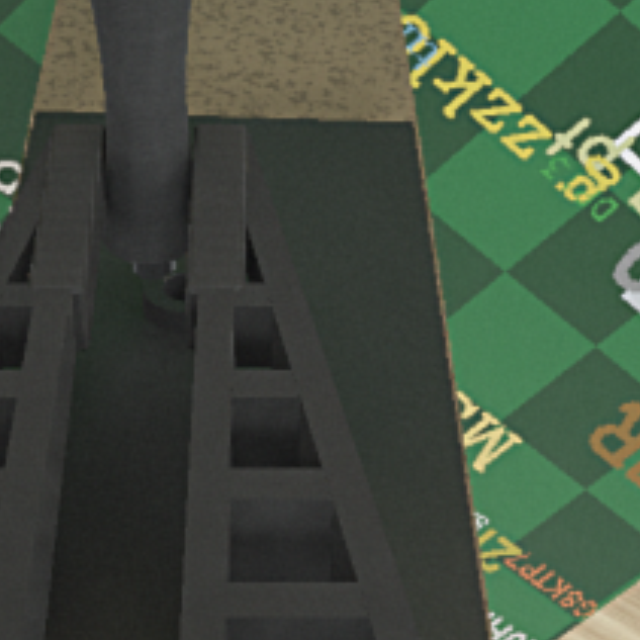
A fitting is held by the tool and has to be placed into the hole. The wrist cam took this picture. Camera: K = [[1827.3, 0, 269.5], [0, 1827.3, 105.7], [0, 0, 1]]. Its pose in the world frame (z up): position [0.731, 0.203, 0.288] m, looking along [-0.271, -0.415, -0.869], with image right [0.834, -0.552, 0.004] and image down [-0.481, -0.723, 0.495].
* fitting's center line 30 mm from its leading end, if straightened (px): (156, 17)
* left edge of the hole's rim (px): (162, 286)
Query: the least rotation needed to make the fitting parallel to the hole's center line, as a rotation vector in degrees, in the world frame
[-5, 3, -2]
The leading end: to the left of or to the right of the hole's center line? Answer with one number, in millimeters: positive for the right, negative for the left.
-3.5
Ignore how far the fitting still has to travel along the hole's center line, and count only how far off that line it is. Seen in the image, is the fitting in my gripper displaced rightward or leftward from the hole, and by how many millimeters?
Leftward, 3.5 mm
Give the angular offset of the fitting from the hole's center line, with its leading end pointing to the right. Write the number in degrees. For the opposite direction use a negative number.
2
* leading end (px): (154, 266)
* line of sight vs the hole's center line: 55 degrees
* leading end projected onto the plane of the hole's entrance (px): (153, 289)
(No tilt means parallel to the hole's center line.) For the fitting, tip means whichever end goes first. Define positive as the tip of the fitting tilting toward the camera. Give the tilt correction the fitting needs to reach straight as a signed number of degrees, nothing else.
6
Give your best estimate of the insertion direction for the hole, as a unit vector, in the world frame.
[-0.58, -0.81, 0.00]
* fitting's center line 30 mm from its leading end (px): (142, 33)
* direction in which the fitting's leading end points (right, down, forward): [0.00, 0.81, 0.58]
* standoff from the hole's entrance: 2.9 mm
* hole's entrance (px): (186, 286)
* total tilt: 6 degrees
